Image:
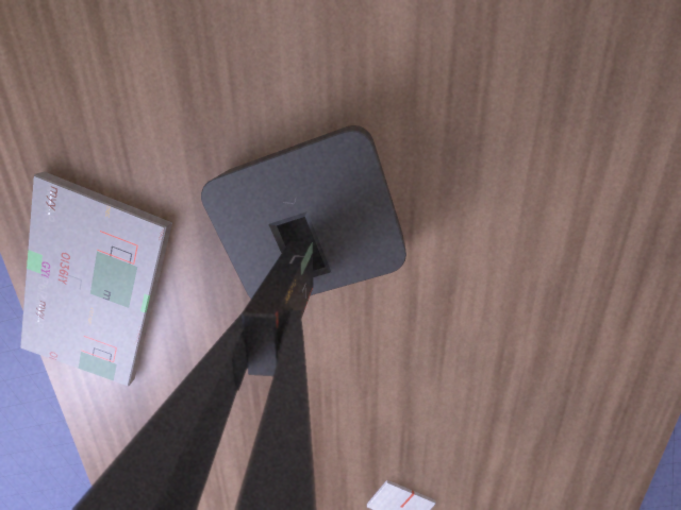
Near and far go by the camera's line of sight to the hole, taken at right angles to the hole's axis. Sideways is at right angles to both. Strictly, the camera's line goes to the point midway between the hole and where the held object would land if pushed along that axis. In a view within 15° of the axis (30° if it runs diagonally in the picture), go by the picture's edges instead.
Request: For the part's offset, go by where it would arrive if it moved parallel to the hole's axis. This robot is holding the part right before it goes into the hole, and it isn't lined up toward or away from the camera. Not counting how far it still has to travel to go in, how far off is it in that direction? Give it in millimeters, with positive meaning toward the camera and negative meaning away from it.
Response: -5 mm

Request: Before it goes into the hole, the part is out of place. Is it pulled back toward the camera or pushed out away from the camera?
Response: Pushed out

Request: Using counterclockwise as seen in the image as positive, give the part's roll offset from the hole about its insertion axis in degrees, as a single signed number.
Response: -19

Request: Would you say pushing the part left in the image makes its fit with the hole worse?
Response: No

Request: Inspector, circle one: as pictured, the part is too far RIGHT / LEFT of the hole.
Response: Right

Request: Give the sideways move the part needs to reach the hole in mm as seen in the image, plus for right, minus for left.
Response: -3 mm

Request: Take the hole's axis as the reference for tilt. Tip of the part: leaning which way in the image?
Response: Right

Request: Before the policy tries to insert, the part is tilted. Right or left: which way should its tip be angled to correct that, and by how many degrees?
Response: Left, 2 degrees

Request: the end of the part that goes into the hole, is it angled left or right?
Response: right
